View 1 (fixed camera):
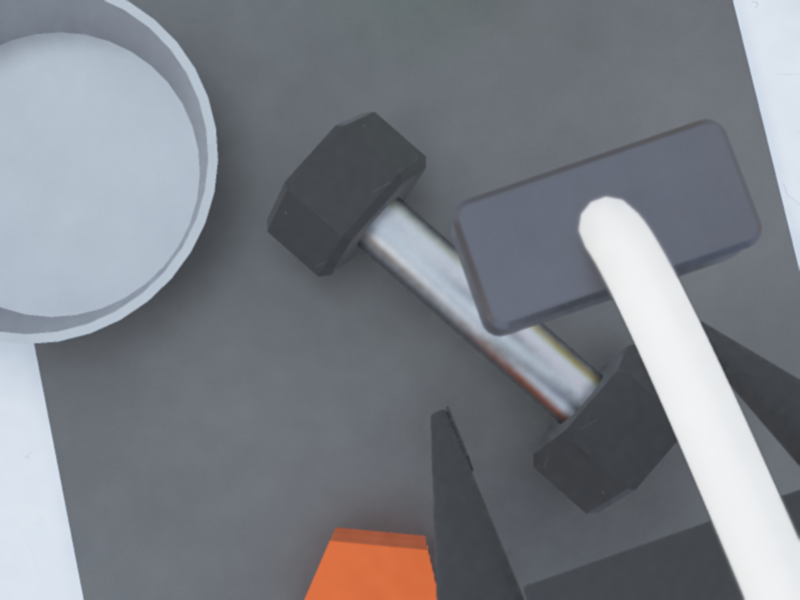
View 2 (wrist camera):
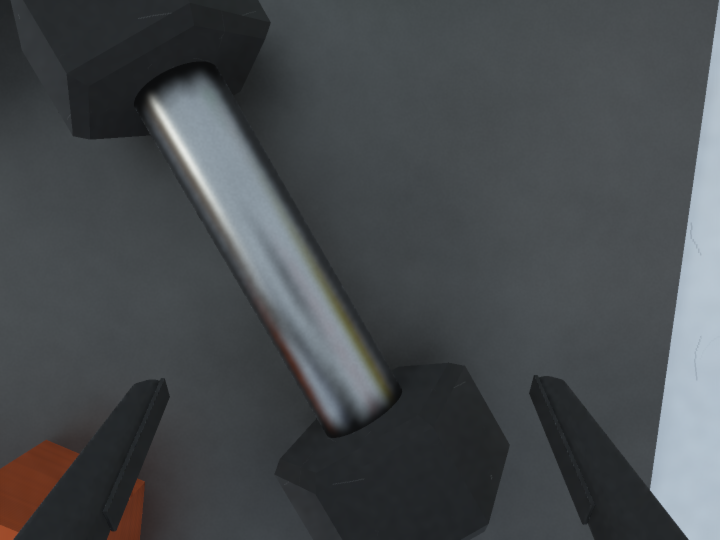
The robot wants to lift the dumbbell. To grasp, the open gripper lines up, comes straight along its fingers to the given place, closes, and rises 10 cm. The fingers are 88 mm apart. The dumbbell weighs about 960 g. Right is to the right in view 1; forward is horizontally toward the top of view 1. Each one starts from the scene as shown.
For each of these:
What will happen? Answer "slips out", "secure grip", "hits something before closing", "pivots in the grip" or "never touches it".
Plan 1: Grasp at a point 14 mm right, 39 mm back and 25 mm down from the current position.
slips out
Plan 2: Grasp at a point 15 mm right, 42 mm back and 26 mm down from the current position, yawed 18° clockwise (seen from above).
slips out
